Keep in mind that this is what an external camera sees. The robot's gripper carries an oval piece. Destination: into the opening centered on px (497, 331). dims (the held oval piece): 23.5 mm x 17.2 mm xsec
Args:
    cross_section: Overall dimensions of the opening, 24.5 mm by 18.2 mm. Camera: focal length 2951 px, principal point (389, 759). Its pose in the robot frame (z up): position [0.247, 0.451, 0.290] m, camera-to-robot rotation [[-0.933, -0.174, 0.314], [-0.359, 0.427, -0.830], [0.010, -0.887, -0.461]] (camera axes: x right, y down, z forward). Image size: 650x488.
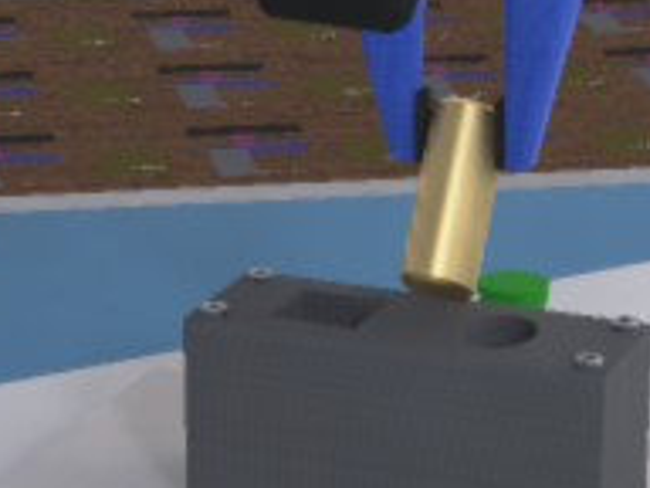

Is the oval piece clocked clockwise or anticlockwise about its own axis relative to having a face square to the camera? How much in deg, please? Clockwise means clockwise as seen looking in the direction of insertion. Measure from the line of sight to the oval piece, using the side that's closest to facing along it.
18° clockwise
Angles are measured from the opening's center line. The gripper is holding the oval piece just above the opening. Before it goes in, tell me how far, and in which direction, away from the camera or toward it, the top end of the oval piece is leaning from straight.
29 degrees, away from the camera
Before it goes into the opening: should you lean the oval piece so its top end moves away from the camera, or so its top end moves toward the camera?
toward
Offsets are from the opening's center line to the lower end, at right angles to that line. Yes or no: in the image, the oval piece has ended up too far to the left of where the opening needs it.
Yes
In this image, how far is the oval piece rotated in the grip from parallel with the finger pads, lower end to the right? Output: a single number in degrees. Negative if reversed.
-1
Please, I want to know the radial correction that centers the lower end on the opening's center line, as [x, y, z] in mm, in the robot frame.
[-14.8, -0.8, 0.0]
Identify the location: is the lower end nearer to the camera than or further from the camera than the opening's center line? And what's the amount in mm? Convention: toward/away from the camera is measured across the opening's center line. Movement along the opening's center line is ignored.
Unclear from this view: somewhere between 1.0 mm further and 11.0 mm further. I'd look again from closer, or from another side.
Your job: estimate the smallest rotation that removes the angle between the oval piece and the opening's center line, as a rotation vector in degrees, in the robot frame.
[-31, 0, 0]
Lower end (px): (436, 291)
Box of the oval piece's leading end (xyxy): [403, 279, 468, 302]
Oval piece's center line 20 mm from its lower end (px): (452, 206)
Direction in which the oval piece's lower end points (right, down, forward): [-0.19, 0.98, -0.03]
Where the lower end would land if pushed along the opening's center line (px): (435, 324)
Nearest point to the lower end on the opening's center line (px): (498, 298)
